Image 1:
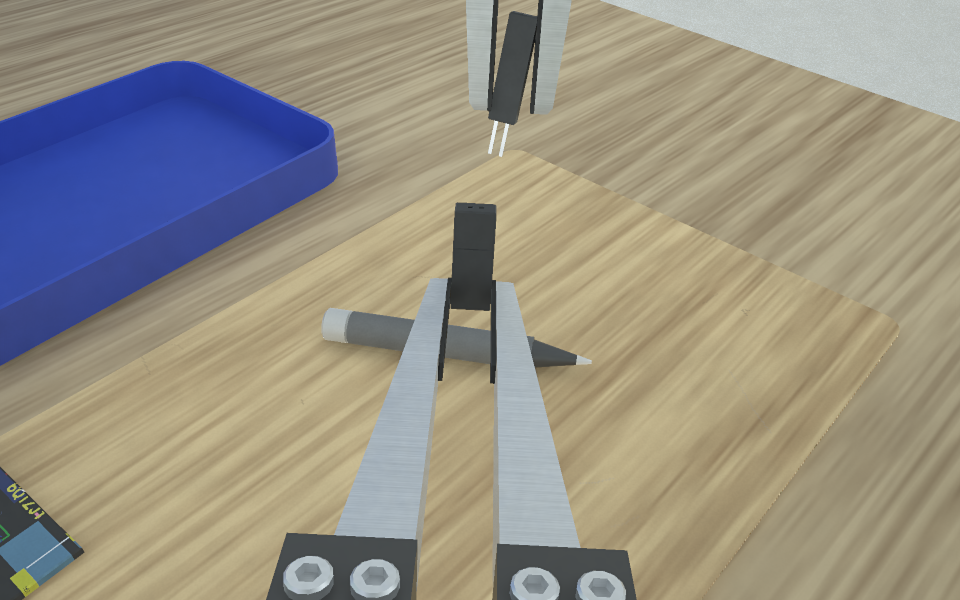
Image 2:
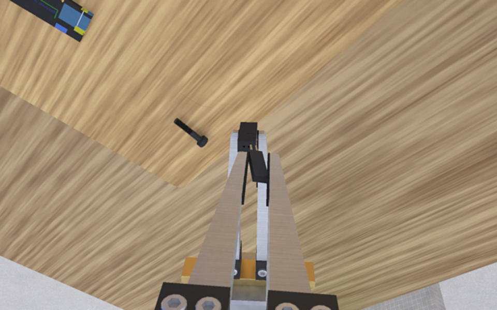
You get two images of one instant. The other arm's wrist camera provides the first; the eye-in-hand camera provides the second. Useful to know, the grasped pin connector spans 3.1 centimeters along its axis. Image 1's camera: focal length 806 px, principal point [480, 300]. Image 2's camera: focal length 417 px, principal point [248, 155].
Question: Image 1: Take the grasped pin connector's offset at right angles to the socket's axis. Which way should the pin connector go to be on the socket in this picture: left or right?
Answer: left
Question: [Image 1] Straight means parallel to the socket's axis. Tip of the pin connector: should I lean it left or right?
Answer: Right.
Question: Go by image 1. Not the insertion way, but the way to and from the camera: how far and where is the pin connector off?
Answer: 6 mm too far from the camera
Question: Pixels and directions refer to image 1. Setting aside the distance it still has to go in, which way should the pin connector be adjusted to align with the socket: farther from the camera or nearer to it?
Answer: Nearer
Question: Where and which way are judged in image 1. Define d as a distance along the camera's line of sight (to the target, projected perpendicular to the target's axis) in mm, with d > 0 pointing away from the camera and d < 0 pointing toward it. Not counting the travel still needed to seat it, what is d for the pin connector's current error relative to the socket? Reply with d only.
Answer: 6
